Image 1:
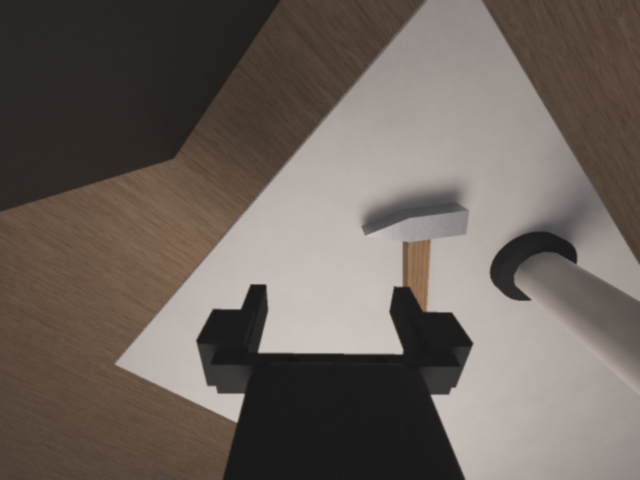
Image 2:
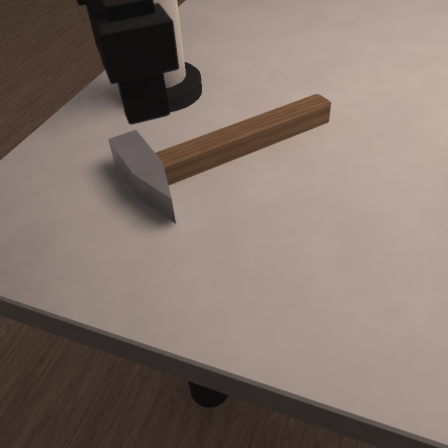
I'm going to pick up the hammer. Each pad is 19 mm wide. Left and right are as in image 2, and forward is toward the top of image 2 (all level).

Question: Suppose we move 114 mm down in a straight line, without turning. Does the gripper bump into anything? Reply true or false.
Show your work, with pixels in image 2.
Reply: Path of the gripper's tip: (129, 78) to (161, 232)
Height above the table: 153 mm to 39 mm
Nothing is in the way.
Answer: false
